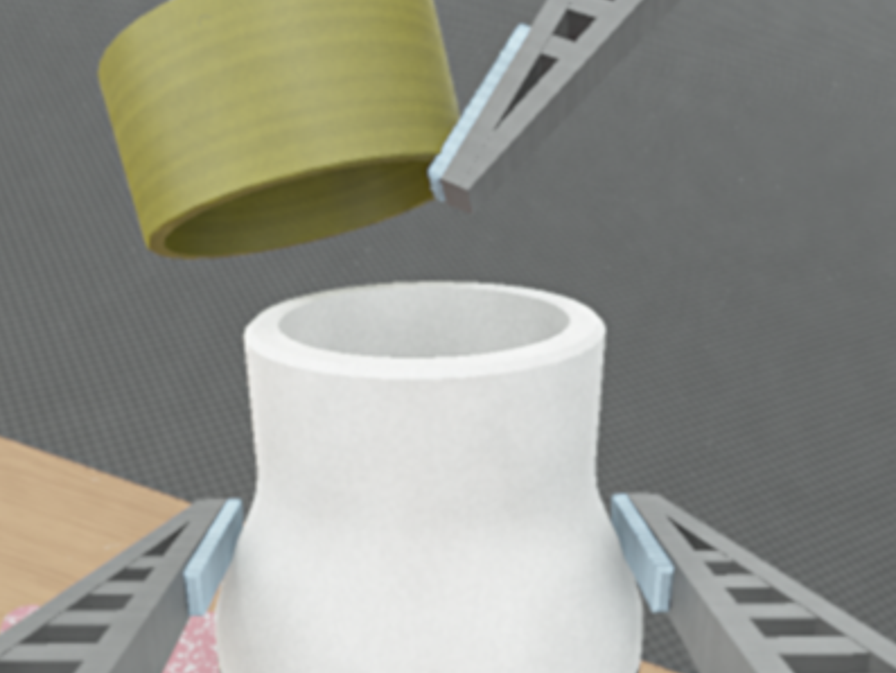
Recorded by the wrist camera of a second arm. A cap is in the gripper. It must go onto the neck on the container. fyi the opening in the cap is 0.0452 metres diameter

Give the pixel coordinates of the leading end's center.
(311, 212)
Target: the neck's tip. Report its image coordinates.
(423, 317)
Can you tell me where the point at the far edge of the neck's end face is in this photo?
(413, 283)
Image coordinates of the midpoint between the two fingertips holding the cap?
(301, 133)
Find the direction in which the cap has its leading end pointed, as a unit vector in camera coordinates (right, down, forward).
[0.25, 0.96, 0.13]
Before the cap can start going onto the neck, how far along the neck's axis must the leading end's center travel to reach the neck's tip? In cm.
0.93 cm
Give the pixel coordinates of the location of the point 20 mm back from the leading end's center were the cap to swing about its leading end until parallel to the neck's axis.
(302, 66)
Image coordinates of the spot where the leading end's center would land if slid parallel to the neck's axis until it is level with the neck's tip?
(315, 274)
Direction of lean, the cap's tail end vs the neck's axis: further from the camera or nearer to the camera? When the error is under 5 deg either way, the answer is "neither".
Further
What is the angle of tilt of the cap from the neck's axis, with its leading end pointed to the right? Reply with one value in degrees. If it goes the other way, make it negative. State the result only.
12
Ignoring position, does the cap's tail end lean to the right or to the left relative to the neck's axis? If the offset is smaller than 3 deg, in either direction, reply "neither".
Left
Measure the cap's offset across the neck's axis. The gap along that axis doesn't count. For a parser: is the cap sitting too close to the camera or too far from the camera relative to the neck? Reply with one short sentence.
It is too far from the camera.
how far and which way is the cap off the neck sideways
14.8 mm left
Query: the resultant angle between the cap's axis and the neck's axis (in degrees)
22 deg
